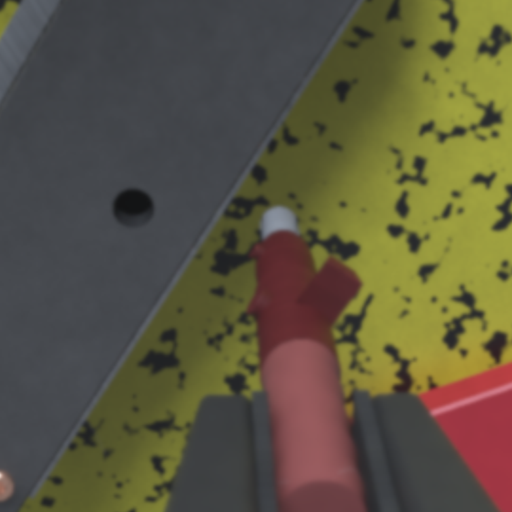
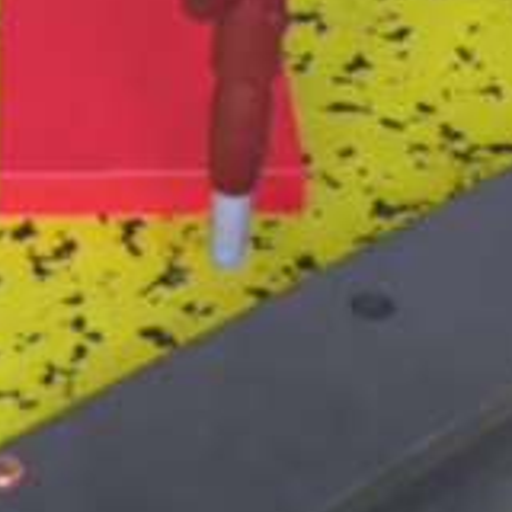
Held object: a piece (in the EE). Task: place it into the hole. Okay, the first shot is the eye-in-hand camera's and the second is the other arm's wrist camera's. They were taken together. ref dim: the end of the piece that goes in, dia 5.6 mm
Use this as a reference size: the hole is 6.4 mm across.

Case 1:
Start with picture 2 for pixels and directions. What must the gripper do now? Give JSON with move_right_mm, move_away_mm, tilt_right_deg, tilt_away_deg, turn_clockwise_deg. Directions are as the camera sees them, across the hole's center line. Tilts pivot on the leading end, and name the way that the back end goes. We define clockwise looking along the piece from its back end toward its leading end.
{"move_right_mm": 21.4, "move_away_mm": -6.0, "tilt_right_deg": -2, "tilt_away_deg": 1, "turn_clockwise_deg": 0}
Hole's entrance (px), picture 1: (133, 208)
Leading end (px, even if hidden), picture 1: (278, 221)
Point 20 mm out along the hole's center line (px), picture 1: (131, 253)
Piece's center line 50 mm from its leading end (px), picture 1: (297, 352)
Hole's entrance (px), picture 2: (371, 305)
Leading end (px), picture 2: (224, 259)
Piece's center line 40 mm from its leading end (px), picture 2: (250, 12)
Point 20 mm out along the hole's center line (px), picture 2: (386, 187)
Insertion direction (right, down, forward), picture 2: [-0.04, 0.70, 0.71]
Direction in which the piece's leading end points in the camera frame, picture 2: [-0.08, 0.68, 0.73]
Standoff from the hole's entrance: 1.4 mm
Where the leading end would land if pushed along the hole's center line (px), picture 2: (224, 267)
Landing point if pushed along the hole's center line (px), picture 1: (277, 218)
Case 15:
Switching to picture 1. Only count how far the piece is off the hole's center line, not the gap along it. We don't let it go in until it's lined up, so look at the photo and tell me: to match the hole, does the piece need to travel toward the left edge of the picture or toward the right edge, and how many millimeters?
Toward the left edge, 21.8 mm
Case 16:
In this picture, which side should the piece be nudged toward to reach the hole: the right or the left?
It should be nudged toward the left.
